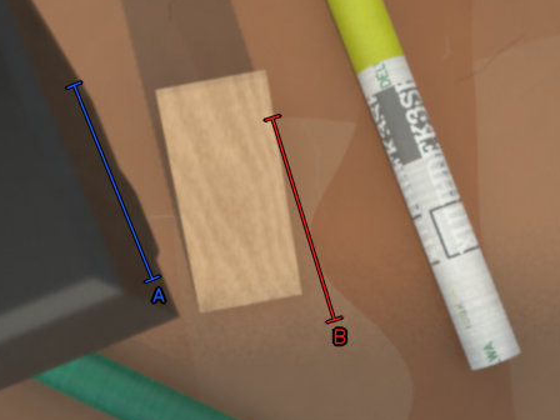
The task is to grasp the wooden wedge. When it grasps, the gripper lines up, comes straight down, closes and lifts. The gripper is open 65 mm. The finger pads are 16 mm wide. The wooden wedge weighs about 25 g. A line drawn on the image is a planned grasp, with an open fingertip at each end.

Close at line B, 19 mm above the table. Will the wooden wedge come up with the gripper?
No
